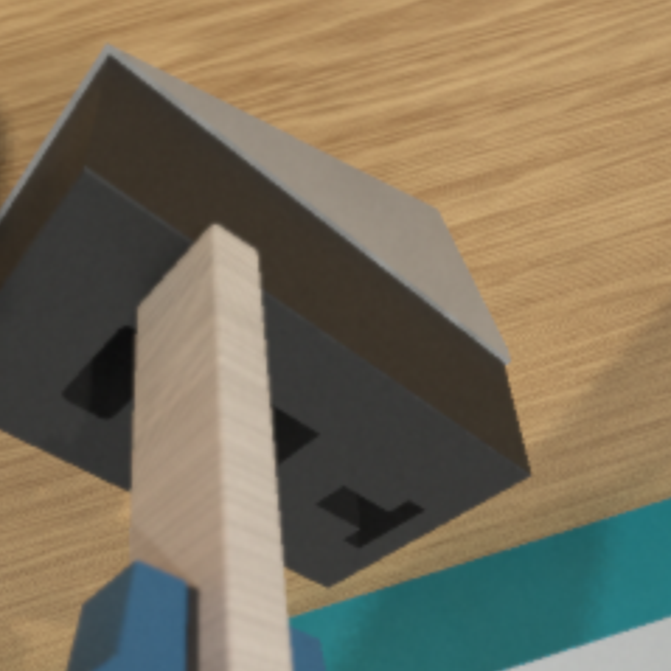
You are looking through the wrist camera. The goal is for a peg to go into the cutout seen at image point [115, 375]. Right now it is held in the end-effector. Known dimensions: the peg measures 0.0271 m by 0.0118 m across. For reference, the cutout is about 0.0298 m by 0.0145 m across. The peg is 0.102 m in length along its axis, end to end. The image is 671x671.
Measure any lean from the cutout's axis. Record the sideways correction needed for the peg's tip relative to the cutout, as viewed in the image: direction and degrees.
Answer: Right, 4°

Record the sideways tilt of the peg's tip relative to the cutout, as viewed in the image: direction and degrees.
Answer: Left, 4°

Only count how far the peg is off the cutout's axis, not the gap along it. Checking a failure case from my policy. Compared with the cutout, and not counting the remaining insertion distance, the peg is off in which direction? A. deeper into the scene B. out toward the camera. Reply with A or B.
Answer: B

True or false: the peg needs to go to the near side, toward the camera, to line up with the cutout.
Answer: False

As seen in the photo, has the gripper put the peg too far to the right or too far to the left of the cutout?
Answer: It has put it too far to the right.

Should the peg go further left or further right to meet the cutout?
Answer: left

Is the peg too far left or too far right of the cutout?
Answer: right

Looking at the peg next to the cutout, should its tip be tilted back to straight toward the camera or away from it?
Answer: Its tip should be tilted back away from the camera.
